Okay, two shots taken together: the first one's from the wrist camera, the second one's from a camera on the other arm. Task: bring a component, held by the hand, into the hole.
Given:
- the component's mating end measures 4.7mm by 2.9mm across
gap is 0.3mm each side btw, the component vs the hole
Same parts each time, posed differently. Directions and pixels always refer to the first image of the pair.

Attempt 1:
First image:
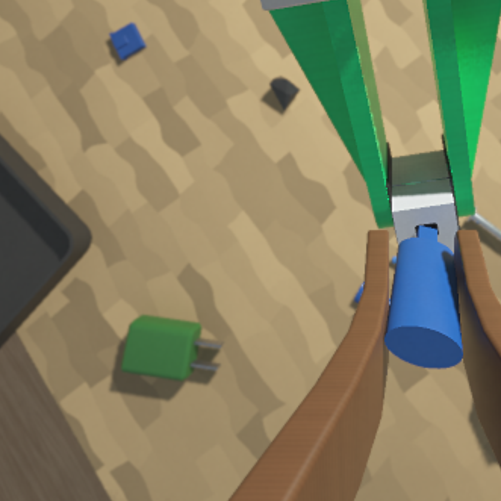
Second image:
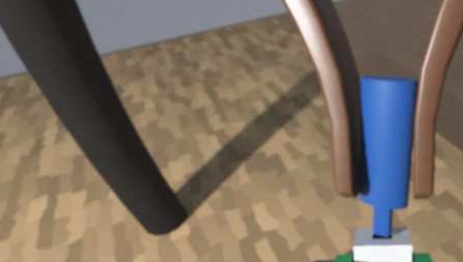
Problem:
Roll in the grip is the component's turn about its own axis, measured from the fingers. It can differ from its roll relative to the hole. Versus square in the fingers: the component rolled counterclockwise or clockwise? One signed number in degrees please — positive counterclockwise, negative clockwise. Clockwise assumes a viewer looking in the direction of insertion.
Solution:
-12
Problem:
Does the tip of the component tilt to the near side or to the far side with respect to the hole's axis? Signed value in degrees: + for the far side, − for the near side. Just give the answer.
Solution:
11
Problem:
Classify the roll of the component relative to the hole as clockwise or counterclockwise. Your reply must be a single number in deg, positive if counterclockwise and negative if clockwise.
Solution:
-21

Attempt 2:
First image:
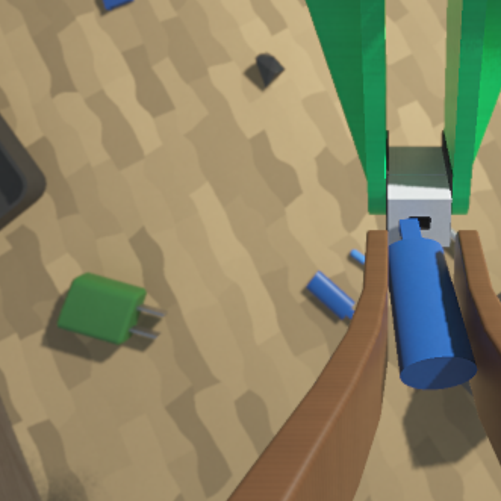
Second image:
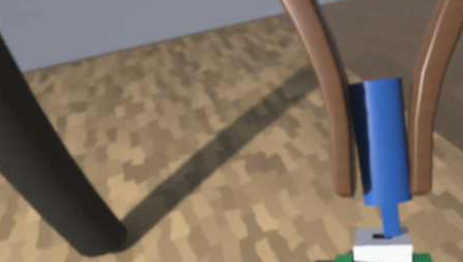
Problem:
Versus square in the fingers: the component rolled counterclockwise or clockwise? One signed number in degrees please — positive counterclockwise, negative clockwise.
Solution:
0
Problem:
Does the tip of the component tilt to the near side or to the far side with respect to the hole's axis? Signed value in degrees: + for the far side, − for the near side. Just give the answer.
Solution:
0
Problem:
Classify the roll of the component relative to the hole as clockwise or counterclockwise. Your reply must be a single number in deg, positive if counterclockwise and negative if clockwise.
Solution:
0

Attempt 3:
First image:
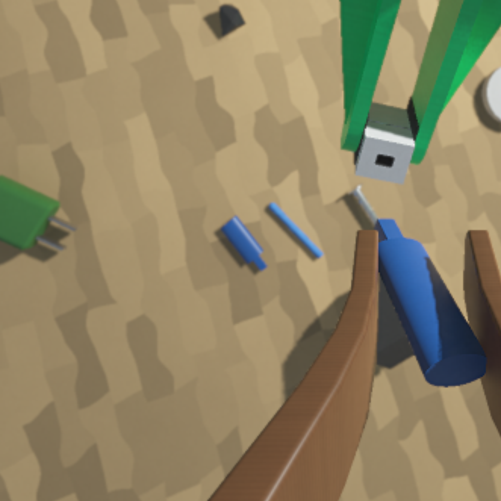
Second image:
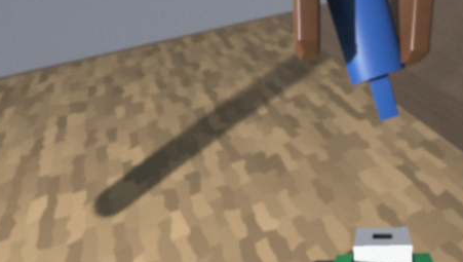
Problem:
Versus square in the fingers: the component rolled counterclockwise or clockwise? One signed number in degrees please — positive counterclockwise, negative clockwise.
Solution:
-17
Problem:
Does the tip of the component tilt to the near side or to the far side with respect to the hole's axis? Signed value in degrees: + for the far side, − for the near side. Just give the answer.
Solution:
-3
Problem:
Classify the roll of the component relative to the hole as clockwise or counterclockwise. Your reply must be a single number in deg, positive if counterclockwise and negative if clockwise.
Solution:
-2

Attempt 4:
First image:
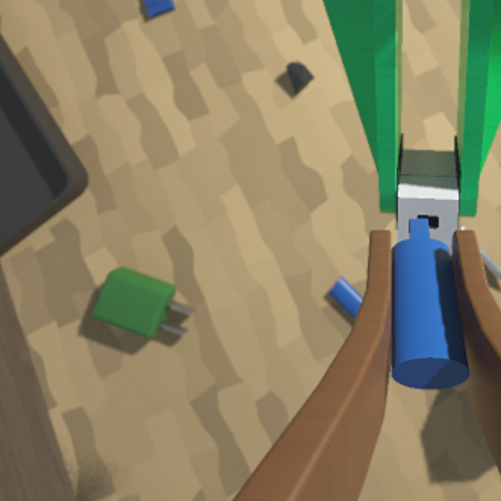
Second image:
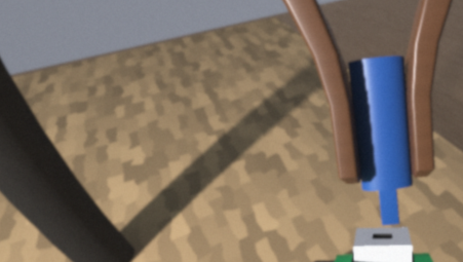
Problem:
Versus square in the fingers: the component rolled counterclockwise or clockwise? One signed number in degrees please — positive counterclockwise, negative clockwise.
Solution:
0
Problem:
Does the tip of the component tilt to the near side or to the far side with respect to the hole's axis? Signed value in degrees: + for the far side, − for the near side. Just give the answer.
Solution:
-2
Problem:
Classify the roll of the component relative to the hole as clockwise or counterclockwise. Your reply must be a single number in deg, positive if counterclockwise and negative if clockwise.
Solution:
0

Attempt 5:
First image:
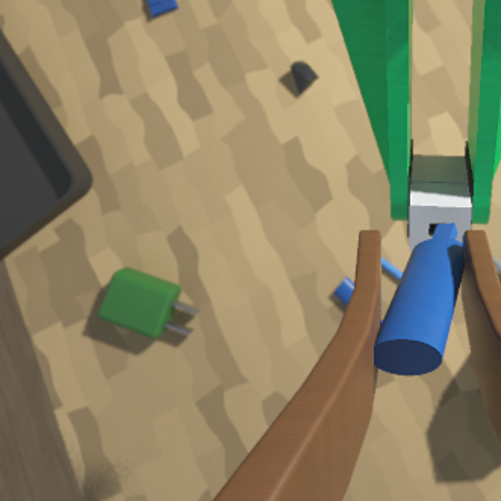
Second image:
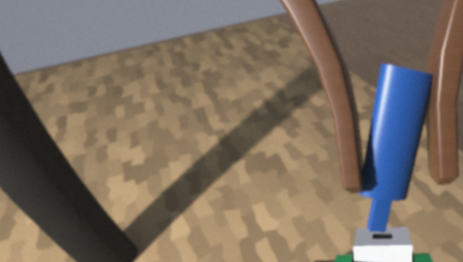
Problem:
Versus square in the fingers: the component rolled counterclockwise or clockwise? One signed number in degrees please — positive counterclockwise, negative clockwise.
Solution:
17
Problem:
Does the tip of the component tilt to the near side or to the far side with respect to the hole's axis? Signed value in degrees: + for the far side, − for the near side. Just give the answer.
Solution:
4
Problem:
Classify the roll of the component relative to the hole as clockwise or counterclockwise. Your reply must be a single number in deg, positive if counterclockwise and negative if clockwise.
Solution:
17

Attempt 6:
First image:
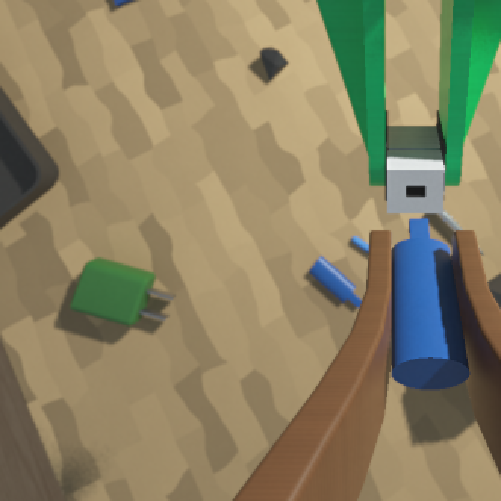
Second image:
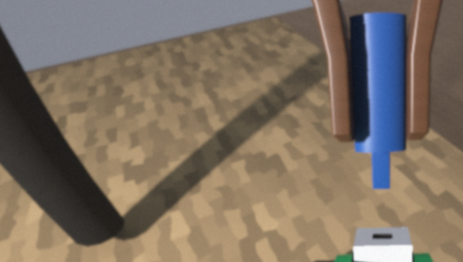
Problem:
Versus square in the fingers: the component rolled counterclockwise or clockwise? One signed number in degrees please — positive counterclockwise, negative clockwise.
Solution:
0
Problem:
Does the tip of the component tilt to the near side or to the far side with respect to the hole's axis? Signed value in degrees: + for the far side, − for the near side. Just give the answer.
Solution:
0
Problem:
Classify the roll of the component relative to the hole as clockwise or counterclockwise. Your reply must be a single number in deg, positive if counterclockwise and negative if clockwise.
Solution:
0
